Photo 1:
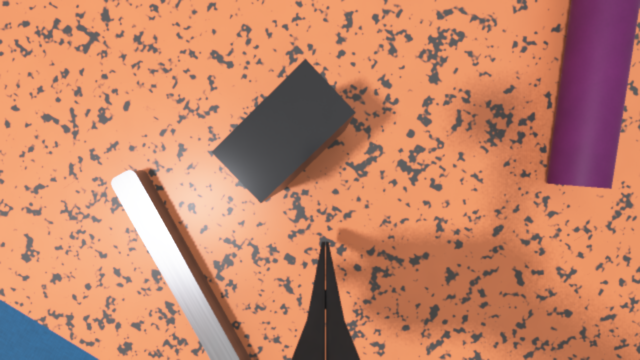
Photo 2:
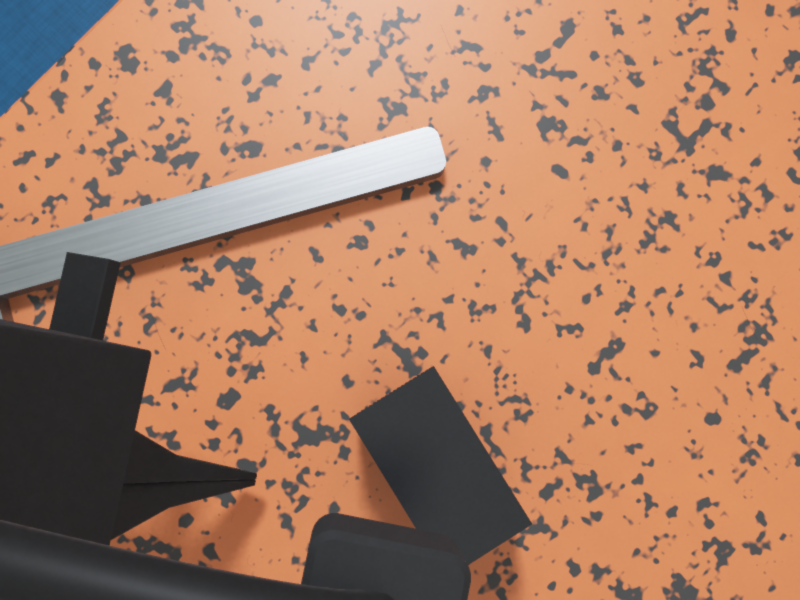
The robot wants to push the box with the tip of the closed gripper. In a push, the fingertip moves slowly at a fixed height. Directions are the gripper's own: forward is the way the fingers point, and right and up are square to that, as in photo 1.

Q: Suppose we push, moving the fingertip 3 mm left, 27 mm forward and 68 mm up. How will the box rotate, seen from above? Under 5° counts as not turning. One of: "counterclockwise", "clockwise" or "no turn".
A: counterclockwise

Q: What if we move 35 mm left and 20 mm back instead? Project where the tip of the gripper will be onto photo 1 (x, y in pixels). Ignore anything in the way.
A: (264, 269)
